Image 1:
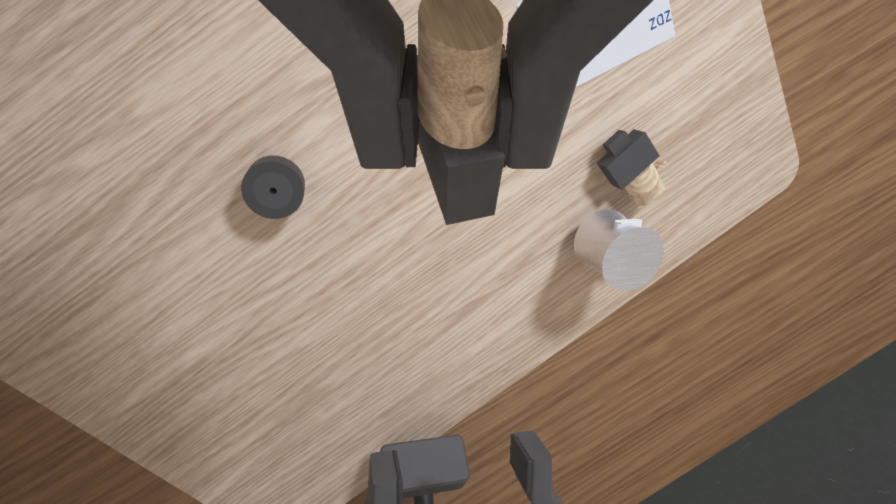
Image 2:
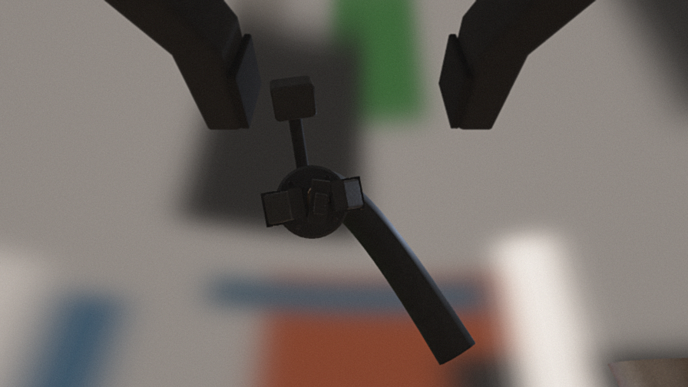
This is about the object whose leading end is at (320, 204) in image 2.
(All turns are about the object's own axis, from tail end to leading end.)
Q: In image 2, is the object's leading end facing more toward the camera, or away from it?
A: toward
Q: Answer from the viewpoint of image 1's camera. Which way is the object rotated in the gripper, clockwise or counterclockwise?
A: counterclockwise
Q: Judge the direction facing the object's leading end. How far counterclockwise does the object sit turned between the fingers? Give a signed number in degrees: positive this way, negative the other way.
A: -16
